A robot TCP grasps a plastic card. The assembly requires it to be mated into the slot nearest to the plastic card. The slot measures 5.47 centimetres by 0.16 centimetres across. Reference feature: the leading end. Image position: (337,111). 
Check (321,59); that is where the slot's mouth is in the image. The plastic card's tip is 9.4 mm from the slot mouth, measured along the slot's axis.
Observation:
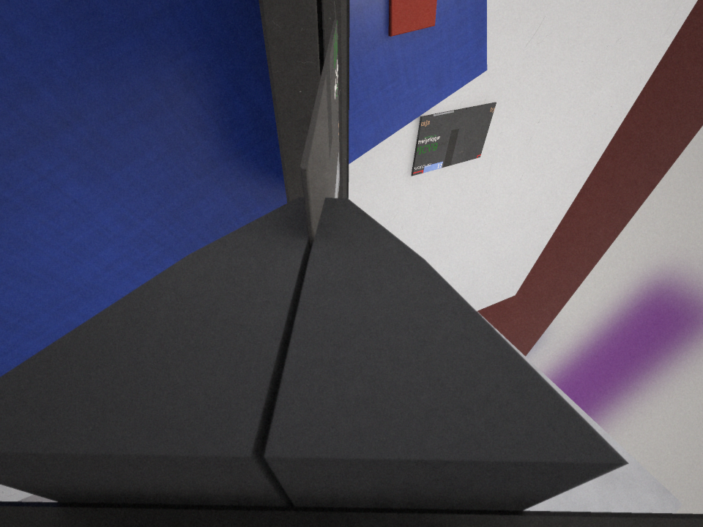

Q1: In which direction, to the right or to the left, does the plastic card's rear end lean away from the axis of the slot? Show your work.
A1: Leading end at (337,111)
50 mm back along its center line: (329,189)
If it were straight, that would be at (334,180)
The difference has a component of 5.8 px to the left
At about 3.95 px/mm, that's 5.8 / 3.95 = 1.5 mm
Its rear end leans asin(1.5 / 50) = 2° that way, so its leading end points to the right
Answer: left

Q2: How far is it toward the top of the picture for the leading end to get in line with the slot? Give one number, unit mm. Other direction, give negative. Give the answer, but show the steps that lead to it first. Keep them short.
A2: Leading end at (337,111), slot at (321,59)
Gap along the axis ≈ 9.4 mm
Pushed straight in, it lands at (337,102)
Its miss has a component of 42.9 px toward the bottom of the picture
Scale that way ≈ 3.01 px/mm
Offset = 42.9 / 3.01 = 14.3 mm
Answer: +14.3

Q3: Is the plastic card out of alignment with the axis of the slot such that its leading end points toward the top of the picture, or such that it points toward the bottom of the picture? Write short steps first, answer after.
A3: Leading end at (337,111)
50 mm back along its center line: (329,189)
If it were straight, that would be at (334,180)
The difference has a component of 8.8 px toward the bottom of the picture
At about 3.52 px/mm, that's 8.8 / 3.52 = 2.5 mm
Its rear end leans asin(2.5 / 50) = 3° that way, so its leading end points toward the top of the picture
Answer: up

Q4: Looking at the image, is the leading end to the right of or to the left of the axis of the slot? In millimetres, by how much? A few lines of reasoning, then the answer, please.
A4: Leading end at (337,111), slot at (321,59)
Gap along the axis ≈ 9.4 mm
Pushed straight in, it lands at (337,102)
Its miss has a component of 14.5 px to the right
Scale that way ≈ 2.74 px/mm
Offset = 14.5 / 2.74 = 5.3 mm
Answer: 5.3 mm right
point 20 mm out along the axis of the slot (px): (318,75)
